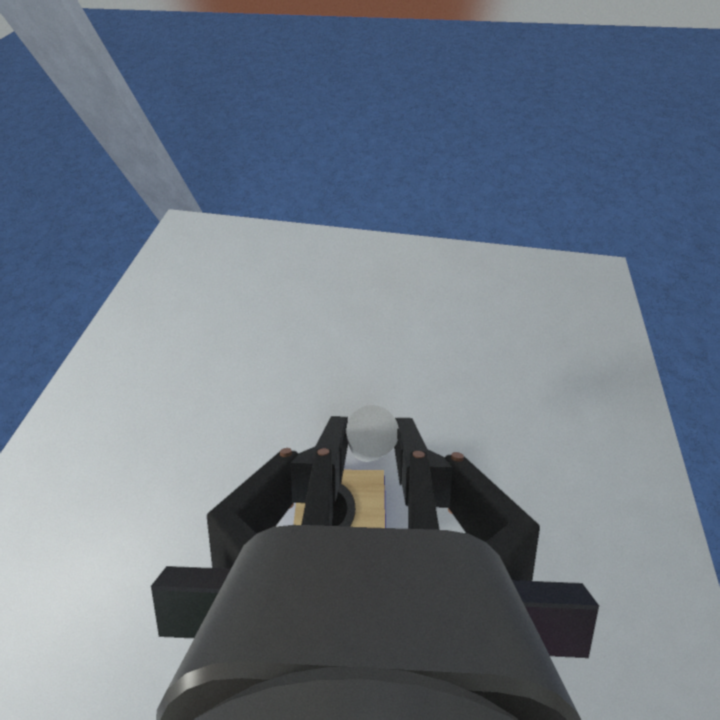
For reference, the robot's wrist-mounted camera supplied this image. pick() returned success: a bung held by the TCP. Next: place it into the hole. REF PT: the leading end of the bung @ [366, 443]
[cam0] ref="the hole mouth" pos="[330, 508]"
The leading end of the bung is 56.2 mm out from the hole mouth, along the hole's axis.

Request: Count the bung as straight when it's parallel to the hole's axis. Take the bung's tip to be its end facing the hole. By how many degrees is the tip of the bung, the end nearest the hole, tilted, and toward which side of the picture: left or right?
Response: 5° to the left

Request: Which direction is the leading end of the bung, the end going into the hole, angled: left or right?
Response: left

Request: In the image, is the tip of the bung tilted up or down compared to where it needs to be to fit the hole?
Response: up

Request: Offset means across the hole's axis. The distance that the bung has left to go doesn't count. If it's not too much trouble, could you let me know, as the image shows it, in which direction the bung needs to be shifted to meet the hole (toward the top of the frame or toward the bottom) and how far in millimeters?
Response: Toward the bottom of the frame, 31 mm

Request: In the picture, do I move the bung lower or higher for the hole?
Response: Move it lower in the picture.

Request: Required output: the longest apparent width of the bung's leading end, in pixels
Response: 35 px

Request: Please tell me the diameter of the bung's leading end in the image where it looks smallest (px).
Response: 34 px

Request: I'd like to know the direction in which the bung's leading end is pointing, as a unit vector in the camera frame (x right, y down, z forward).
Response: [-0.07, 0.45, 0.89]

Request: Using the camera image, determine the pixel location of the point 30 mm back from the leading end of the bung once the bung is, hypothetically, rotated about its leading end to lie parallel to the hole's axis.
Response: [366, 428]

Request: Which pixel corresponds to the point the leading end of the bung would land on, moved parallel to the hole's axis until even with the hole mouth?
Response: [367, 462]
